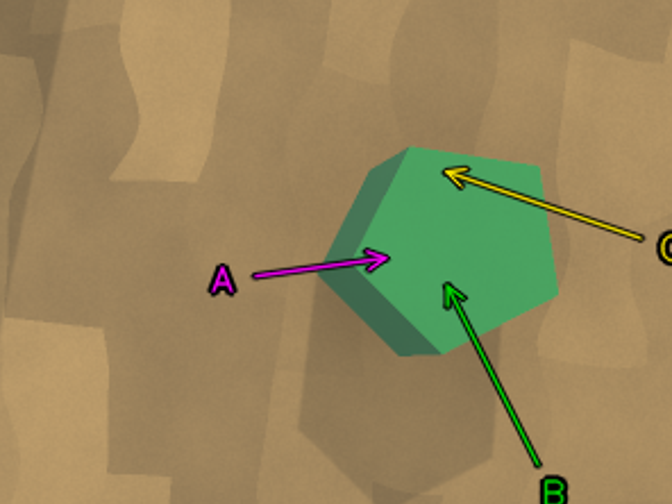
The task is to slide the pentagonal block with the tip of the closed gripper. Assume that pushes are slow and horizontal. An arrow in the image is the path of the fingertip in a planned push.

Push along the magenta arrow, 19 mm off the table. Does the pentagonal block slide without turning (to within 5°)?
Yes.
